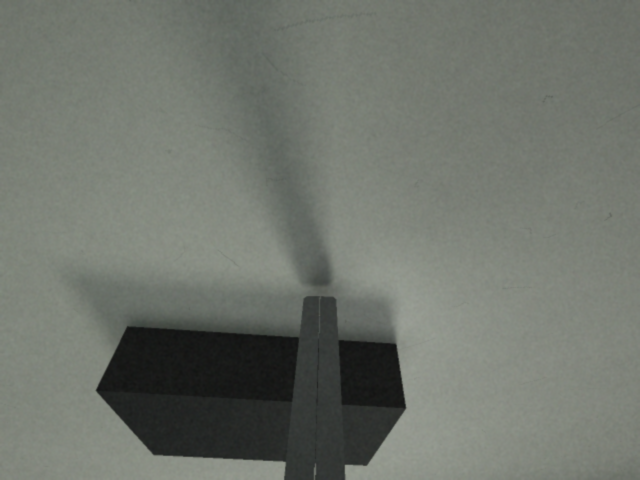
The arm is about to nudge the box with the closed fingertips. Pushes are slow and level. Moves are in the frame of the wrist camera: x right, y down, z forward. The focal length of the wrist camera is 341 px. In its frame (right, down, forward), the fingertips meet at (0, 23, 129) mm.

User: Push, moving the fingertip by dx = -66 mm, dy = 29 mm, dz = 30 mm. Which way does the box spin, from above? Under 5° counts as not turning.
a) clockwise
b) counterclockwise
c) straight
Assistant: b
